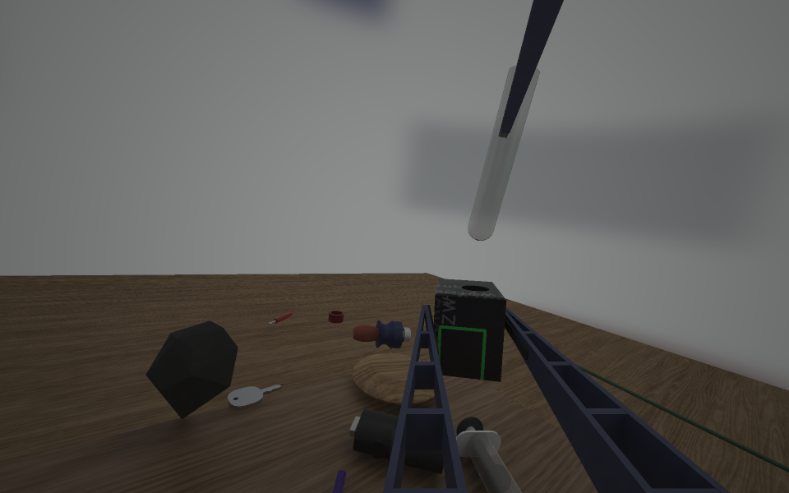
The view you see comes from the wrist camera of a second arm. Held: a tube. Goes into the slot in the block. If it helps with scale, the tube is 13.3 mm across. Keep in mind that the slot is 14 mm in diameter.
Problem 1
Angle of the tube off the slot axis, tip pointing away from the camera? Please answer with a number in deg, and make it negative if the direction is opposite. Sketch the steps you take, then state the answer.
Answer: If it were straight, the tube would be seen about 88° from end-on
It's seen about 79° from end-on
Its rear end leans 88 - 79 = 9° nearer to the camera, so its tip points further from the camera
Answer: +9
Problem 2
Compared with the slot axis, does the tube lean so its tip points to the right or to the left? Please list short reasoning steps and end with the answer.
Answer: Tip at (477, 240)
50 mm back along its center line: (505, 140)
If it were straight, that would be at (483, 142)
The difference has a component of 21.2 px to the right
At about 2.12 px/mm, that's 21.2 / 2.12 = 10.0 mm
Its rear end leans asin(10.0 / 50) = 12° that way, so its tip points to the left
Answer: left
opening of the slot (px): (475, 288)
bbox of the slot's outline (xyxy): [461, 285, 489, 291]
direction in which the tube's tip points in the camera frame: [-0.19, 0.94, 0.30]
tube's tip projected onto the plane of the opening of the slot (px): (474, 286)
